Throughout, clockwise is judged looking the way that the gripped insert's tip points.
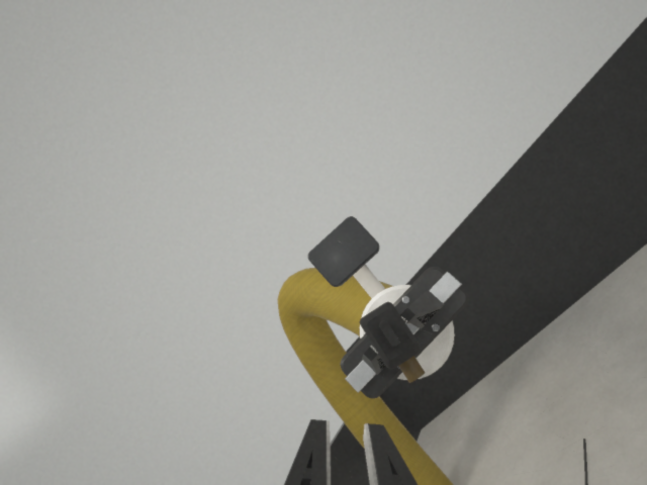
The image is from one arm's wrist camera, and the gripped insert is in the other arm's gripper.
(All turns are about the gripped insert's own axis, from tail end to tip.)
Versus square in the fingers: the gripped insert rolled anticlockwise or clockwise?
Anticlockwise
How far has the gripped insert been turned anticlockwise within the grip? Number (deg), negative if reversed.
13.1
